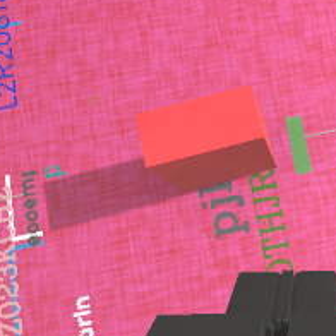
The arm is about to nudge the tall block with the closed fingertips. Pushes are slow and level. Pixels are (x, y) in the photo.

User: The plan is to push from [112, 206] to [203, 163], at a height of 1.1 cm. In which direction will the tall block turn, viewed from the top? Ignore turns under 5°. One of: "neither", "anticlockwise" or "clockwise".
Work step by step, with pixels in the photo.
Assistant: In the photo, it goes mostly right.
The center of mass is at [213, 143]. Projected to the push's height, it's at [222, 154].
The push's line passes through the center of mass.
Pushing right, through the center of mass, slides it with almost no turn.
Answer: neither
